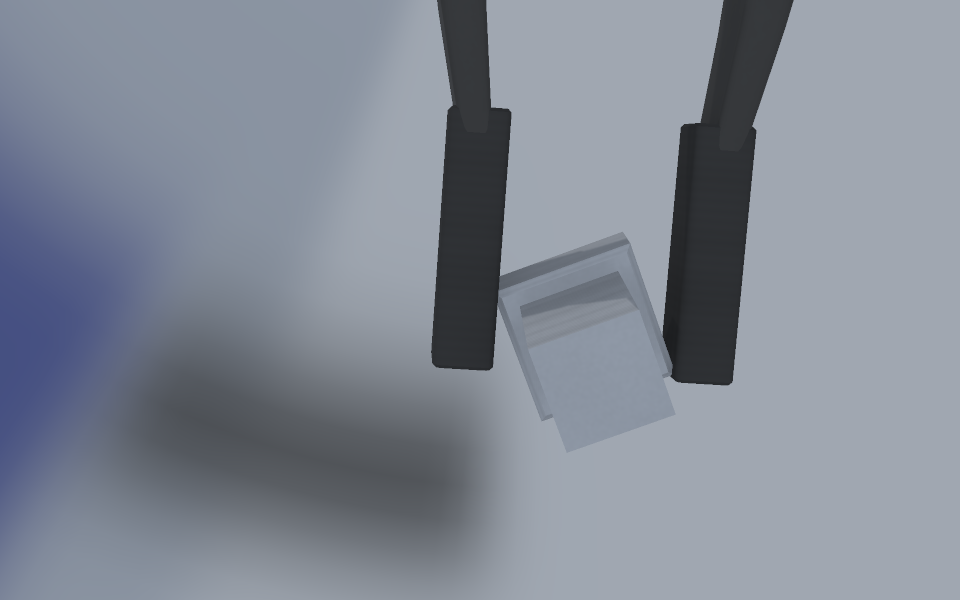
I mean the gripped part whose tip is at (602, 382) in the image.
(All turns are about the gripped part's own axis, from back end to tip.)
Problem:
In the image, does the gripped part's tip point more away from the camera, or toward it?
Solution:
Toward

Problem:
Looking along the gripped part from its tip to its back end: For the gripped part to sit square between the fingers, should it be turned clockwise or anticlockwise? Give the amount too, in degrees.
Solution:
25 degrees clockwise

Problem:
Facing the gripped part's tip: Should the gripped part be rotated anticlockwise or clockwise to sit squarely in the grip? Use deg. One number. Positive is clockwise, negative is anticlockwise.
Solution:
25

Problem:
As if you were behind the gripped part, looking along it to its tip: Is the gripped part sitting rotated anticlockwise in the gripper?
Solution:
No
